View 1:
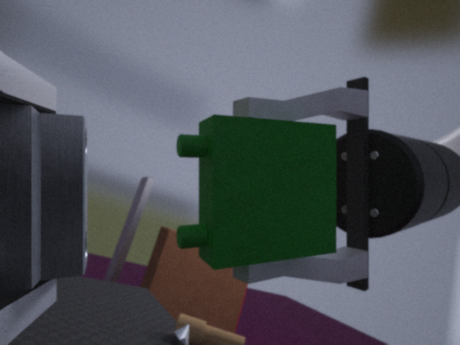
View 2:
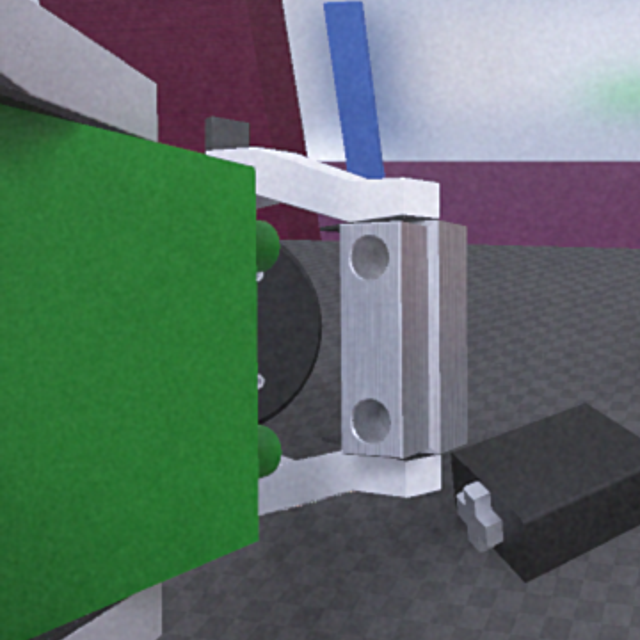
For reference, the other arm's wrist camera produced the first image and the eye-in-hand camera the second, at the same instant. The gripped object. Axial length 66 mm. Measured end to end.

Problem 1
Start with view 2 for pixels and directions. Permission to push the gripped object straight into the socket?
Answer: Yes. It's lined up and straight, so push it straight in.
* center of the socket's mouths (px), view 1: [86, 193]
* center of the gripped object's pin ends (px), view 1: [178, 191]
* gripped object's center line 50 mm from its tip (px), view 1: [294, 188]
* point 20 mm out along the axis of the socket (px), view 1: [150, 192]
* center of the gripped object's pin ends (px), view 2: [262, 348]
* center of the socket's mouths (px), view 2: [369, 339]
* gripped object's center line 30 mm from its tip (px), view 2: [84, 363]
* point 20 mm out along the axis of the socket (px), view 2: [302, 345]
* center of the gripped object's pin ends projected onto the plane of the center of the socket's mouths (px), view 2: [369, 339]
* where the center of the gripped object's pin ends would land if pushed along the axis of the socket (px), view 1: [86, 193]
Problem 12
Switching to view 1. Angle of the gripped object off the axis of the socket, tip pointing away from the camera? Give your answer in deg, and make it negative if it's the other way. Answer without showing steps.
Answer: 0
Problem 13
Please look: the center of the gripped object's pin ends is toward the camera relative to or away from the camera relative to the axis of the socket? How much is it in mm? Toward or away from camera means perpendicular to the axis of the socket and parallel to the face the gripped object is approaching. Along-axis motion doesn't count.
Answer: 0 mm
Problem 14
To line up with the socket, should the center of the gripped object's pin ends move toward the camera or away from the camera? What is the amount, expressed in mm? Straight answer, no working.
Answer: 0 mm
